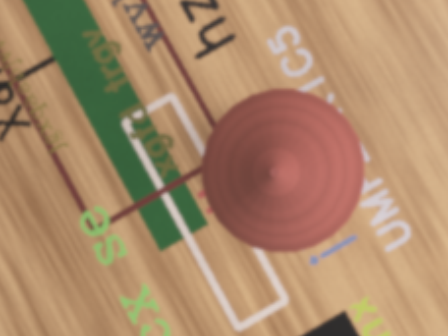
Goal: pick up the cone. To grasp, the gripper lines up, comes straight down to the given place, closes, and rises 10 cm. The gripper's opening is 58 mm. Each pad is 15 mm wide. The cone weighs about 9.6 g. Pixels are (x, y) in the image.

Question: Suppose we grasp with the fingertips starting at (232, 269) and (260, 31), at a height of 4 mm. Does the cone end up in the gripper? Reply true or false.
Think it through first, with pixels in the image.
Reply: Way in: clear.
The fingers overlap it by 19 mm from their tips.
They meet a corner or a slope.
That's too steep for friction to hold.
Answer: false
